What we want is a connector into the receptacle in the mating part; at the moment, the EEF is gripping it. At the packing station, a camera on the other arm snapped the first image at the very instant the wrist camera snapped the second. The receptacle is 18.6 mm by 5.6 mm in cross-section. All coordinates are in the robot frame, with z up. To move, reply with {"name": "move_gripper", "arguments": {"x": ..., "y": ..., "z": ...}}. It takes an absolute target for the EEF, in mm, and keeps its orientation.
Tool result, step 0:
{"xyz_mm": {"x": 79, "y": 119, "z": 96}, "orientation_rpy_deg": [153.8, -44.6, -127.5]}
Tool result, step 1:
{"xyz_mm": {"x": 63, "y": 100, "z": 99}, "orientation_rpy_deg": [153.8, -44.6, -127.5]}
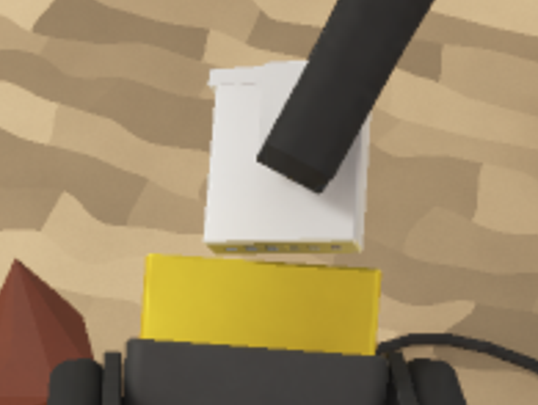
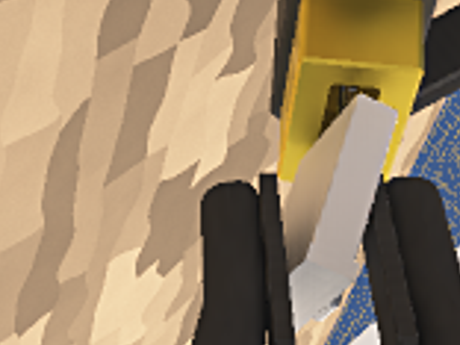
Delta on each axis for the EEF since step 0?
{"x": -16, "y": -19, "z": 3}
